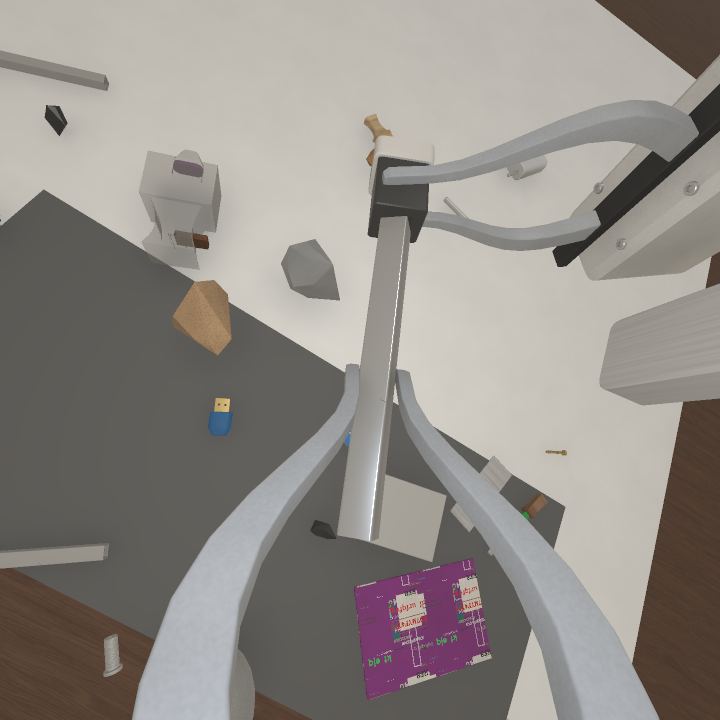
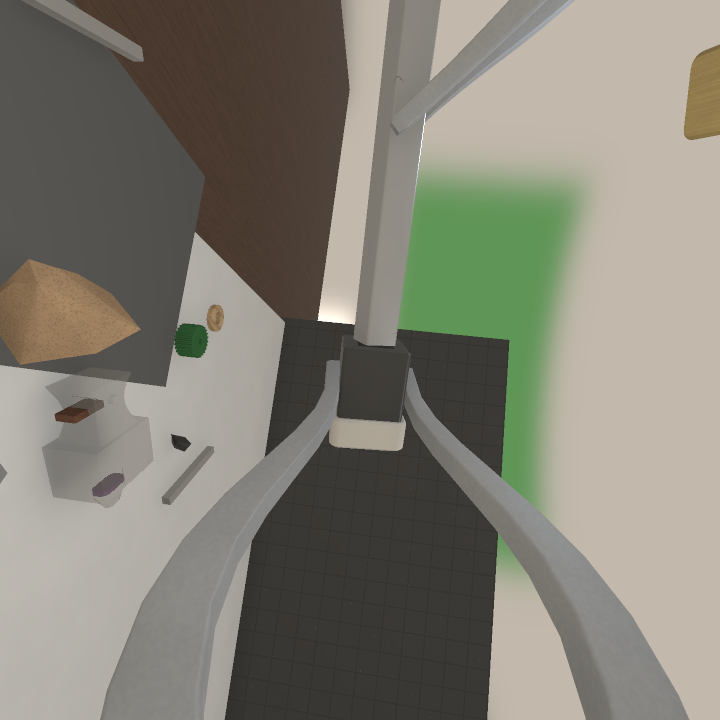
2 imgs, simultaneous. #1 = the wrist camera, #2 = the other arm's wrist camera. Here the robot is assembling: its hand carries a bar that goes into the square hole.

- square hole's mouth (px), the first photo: (396, 224)
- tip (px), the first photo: (395, 226)
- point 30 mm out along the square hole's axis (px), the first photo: (390, 296)
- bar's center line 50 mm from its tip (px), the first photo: (380, 350)
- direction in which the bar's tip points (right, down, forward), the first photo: [0.13, -0.94, 0.32]
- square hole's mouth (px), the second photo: (374, 343)
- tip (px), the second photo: (374, 342)
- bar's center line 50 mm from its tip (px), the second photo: (395, 164)
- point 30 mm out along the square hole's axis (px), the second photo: (387, 241)
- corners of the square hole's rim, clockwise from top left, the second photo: (356, 338), (389, 341), (394, 349), (358, 345)
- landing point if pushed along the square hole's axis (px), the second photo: (373, 343)
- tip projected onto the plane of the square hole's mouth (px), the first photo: (395, 225)
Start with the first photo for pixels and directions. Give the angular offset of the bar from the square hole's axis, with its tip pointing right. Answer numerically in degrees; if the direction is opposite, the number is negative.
2
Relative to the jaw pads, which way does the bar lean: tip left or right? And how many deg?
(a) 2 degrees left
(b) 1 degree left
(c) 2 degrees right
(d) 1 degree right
c
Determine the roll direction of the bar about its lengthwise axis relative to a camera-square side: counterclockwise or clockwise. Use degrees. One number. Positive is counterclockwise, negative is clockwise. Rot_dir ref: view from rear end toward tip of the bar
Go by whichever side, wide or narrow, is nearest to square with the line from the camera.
14
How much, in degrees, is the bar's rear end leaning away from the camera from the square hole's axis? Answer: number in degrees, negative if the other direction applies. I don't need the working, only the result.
0
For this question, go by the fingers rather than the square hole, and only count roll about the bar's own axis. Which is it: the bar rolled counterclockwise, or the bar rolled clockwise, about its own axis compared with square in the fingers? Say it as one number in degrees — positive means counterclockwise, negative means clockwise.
21
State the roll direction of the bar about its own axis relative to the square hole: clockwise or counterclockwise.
counterclockwise
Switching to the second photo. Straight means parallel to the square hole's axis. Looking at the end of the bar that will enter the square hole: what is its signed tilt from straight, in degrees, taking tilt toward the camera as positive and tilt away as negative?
2°
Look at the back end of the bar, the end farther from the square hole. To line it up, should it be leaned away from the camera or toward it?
Toward it
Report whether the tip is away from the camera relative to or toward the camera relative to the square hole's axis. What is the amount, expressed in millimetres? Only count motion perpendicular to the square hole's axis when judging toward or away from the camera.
0.0 mm
